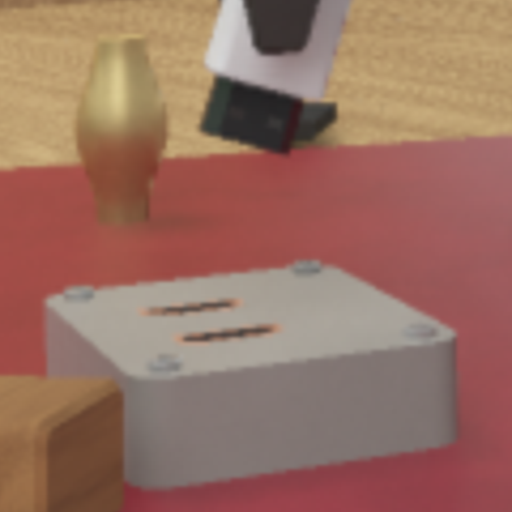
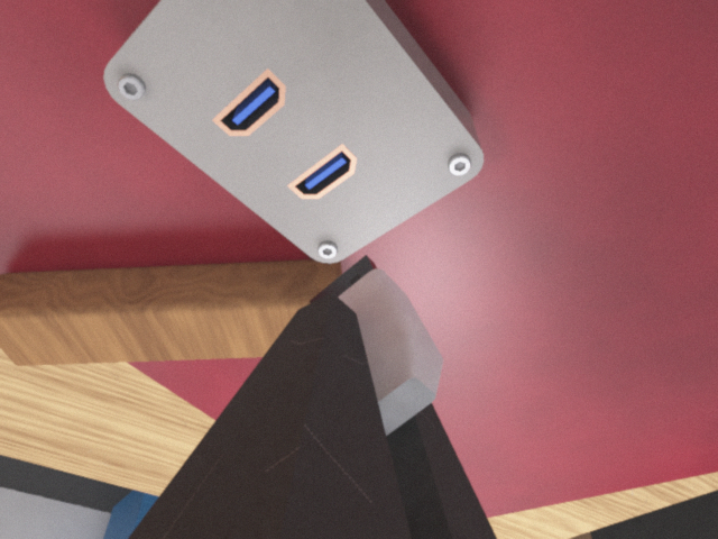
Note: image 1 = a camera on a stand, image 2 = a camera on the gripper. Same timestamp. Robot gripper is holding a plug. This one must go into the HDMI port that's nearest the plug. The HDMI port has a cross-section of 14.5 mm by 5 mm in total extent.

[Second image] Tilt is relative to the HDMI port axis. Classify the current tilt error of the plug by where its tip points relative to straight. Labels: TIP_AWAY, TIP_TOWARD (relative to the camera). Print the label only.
TIP_AWAY
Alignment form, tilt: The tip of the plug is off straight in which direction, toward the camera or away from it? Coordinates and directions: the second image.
The tip is off straight by 13.9° away from the camera.
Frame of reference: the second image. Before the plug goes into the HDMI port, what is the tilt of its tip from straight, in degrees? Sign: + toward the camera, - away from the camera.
-13.9°
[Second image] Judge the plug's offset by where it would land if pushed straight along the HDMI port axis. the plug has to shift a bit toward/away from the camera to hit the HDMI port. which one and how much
toward, 4 mm
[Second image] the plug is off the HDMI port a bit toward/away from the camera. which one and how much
away, 4 mm
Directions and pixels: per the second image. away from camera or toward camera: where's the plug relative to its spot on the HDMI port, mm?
away from camera, 4 mm
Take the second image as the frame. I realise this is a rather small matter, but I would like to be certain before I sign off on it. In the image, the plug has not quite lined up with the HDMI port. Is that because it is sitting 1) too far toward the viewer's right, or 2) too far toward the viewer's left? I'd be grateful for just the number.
1
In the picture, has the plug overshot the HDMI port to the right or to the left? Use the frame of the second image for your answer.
It has overshot to the right.
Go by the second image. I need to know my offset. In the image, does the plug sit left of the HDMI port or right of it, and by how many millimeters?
Right of it, 5 mm
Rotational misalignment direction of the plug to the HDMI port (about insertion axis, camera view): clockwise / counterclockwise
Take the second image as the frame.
clockwise
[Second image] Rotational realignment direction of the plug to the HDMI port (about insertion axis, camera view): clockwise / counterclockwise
counterclockwise
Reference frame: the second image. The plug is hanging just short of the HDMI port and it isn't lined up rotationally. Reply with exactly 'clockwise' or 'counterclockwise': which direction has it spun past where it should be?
clockwise
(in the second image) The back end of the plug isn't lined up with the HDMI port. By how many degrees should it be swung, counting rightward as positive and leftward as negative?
-12.9°
